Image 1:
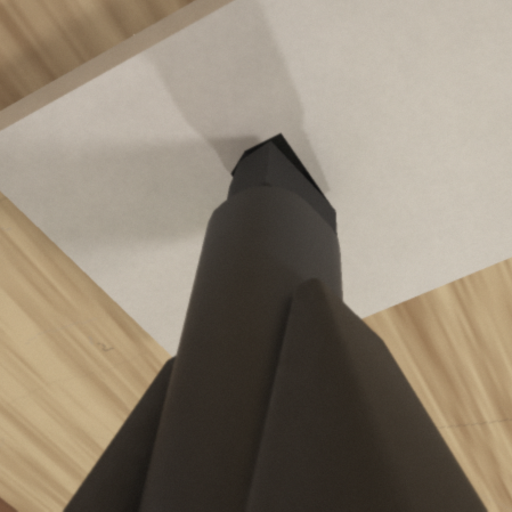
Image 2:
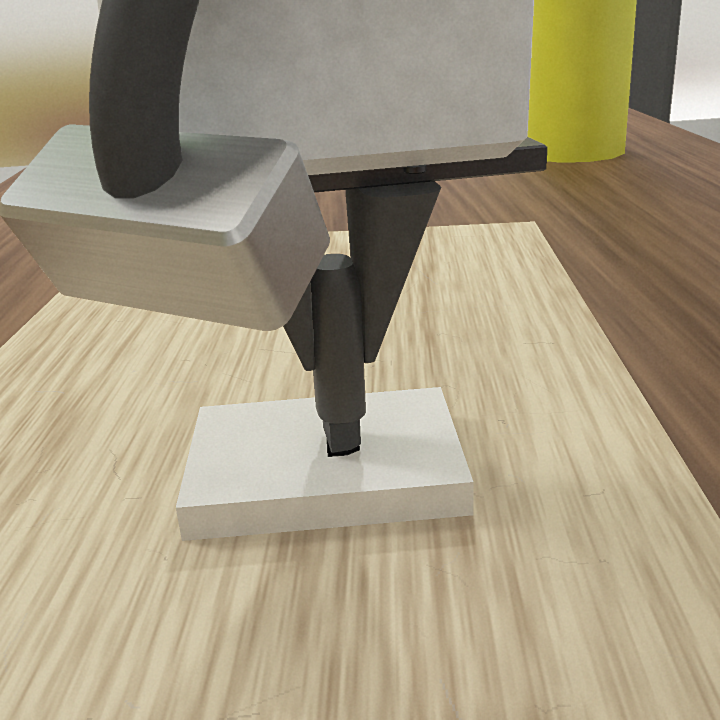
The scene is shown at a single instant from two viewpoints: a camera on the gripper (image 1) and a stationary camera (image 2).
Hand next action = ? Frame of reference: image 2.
Twist the held plug 8.1 deg clockwise, as seen from its back end. Then slide it straight in.
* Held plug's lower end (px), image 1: [278, 191]
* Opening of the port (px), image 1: [279, 186]
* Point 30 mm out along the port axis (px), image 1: [269, 407]
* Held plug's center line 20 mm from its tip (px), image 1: [267, 320]
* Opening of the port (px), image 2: [342, 442]
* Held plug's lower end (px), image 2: [342, 438]
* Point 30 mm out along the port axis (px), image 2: [334, 338]
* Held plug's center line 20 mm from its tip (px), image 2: [338, 370]
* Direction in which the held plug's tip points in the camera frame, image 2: [0.04, 0.90, 0.44]
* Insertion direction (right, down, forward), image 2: [0.06, 0.90, 0.42]
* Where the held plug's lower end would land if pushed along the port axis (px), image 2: [342, 442]
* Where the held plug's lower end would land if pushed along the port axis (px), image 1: [278, 185]

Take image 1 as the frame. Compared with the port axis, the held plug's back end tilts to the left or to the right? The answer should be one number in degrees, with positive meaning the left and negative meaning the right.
1.3

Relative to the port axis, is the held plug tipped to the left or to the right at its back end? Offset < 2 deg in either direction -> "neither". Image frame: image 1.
neither
